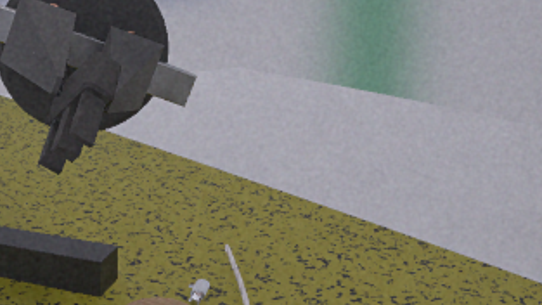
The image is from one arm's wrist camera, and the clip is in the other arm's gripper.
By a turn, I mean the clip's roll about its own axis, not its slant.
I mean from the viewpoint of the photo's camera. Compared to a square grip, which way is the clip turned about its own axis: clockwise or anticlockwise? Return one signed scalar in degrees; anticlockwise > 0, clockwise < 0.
-16
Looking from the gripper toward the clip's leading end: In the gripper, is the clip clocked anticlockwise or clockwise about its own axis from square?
anticlockwise
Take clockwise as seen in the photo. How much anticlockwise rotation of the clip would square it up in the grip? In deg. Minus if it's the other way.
+16
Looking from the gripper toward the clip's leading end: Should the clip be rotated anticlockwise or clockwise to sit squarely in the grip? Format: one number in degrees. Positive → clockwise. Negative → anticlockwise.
+16
